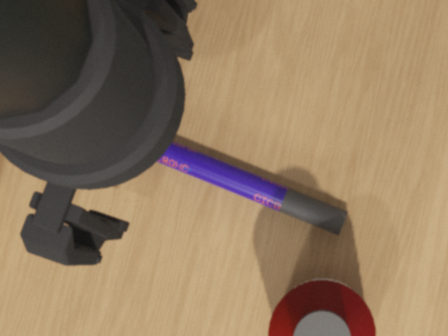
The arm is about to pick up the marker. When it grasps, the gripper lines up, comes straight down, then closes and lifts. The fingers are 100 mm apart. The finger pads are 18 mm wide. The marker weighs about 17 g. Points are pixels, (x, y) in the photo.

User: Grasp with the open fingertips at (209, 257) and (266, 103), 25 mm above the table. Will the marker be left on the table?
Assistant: Yes
